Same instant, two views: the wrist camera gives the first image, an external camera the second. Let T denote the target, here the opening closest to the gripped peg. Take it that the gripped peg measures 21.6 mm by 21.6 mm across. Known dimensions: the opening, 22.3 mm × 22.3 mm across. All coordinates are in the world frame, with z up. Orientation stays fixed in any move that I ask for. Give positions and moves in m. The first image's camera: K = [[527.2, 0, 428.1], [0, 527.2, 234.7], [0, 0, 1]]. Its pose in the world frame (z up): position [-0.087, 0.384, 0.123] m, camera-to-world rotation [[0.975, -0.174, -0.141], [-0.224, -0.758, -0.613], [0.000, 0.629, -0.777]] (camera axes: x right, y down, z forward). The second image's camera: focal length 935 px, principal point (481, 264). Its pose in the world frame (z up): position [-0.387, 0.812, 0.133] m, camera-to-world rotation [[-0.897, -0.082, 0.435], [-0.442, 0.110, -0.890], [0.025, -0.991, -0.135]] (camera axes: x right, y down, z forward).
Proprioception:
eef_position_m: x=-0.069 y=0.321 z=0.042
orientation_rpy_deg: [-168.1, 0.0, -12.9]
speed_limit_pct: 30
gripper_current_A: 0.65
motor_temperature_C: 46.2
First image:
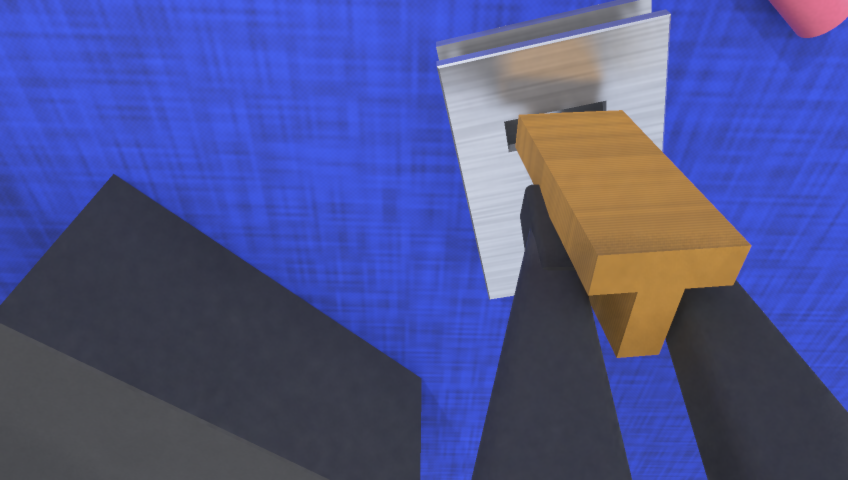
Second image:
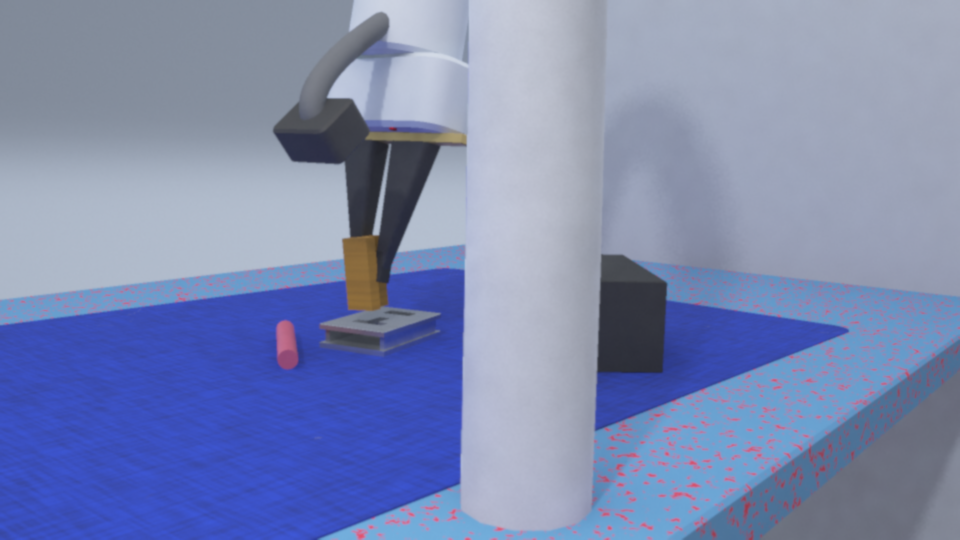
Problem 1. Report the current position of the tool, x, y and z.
x=-0.069 y=0.321 z=0.042

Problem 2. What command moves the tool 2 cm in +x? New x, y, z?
x=-0.049 y=0.321 z=0.042
